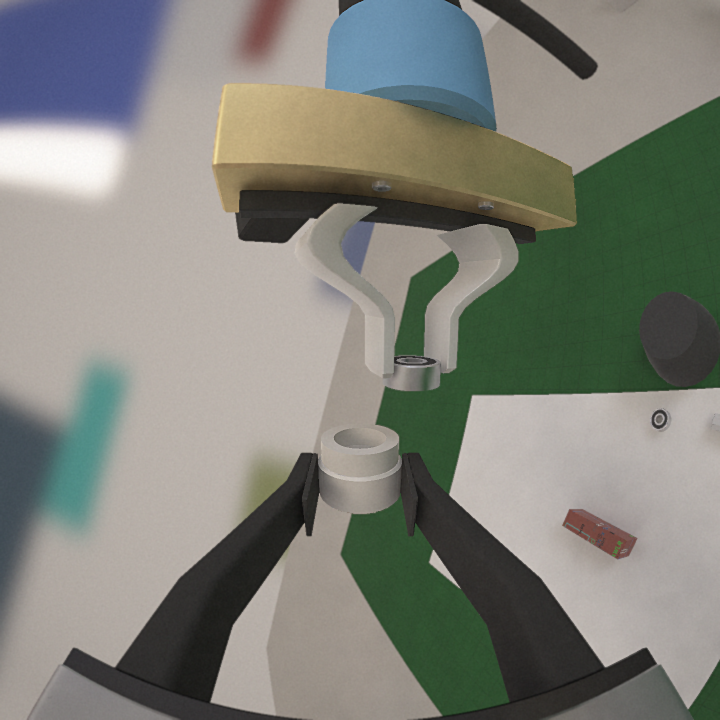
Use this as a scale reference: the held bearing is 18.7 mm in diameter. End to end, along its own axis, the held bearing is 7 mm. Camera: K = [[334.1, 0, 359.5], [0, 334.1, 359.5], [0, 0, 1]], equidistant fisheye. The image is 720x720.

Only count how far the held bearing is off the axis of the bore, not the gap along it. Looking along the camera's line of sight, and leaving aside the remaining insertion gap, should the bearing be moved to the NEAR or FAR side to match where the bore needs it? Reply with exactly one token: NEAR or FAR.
FAR
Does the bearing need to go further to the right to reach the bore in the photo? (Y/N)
N
